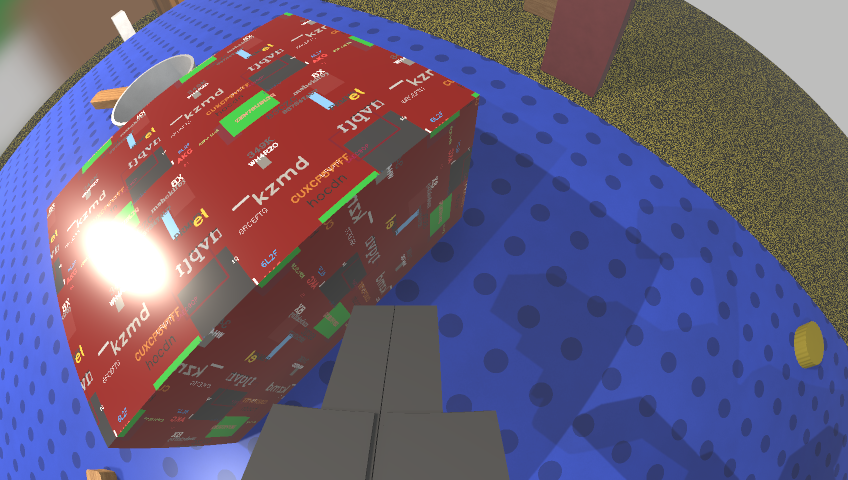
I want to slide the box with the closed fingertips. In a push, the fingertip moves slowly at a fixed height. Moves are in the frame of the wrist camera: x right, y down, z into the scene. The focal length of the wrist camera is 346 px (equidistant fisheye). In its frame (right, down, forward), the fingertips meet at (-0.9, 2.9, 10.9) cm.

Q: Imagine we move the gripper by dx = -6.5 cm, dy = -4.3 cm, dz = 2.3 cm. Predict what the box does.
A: It slides along with almost no turn.

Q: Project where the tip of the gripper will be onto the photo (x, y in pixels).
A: (248, 207)

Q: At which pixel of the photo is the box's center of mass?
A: (240, 209)

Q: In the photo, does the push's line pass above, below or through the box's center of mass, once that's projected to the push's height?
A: Through it

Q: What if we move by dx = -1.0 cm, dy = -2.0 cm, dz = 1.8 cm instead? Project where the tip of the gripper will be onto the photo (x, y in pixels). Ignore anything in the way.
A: (372, 265)

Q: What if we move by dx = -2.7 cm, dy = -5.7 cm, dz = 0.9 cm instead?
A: (324, 162)

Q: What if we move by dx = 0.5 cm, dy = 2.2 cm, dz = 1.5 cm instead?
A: (413, 374)
